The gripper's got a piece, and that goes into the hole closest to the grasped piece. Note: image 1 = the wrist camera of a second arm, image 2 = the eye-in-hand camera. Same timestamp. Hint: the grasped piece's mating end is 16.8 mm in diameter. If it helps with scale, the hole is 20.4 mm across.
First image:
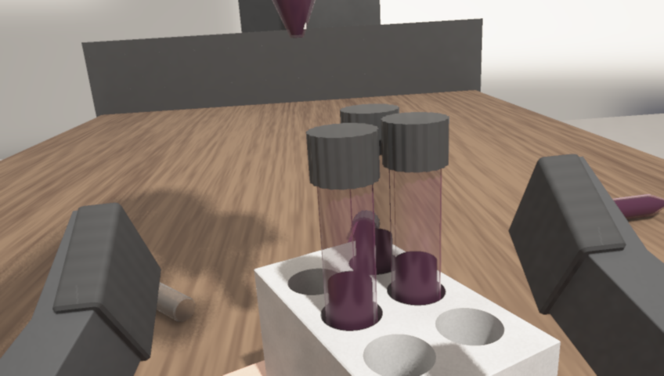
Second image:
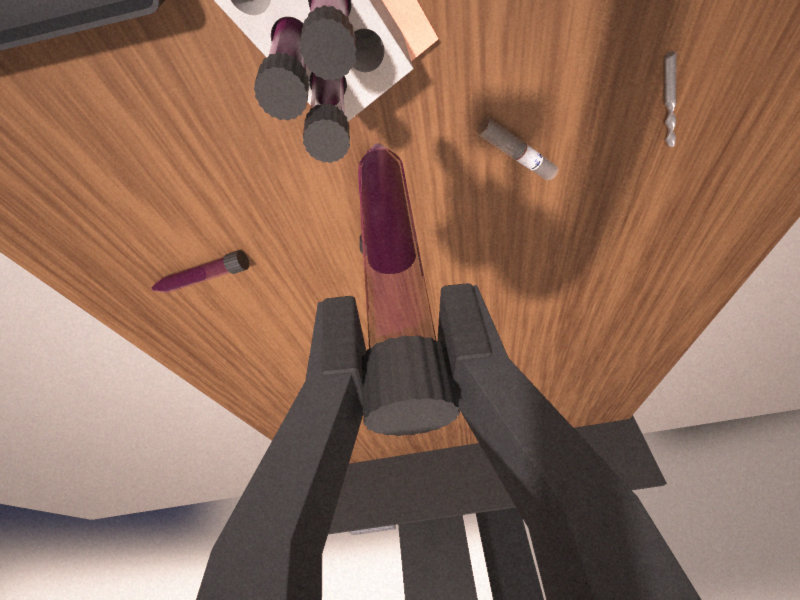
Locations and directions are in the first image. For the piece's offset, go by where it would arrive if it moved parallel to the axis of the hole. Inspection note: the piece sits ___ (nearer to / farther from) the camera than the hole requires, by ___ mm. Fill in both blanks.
Farther from, 5 mm
